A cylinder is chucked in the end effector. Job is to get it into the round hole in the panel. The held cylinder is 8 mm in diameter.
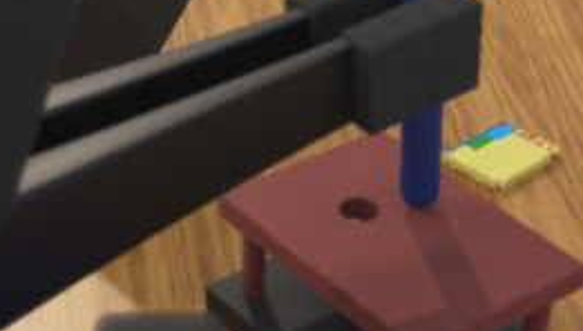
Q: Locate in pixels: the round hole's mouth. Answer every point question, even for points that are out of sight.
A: [359, 209]
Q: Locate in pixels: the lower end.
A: [419, 204]
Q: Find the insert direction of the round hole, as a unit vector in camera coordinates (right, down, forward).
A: [0.01, 0.72, 0.69]
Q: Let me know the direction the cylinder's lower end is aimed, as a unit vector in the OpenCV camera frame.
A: [0.09, 0.69, 0.72]
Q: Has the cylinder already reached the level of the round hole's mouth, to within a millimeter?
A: Yes
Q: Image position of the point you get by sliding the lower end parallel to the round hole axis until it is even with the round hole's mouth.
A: [419, 205]
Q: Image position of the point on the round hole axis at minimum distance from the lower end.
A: [359, 208]
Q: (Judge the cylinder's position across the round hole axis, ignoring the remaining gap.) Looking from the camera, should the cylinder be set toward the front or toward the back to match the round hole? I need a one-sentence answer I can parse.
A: It should be set toward the front.
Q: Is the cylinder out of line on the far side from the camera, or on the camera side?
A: On the far side from the camera, 3.0 mm.
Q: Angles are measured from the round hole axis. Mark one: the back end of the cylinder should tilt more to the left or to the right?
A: right
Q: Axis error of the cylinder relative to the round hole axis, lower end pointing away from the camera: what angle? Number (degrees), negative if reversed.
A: 3
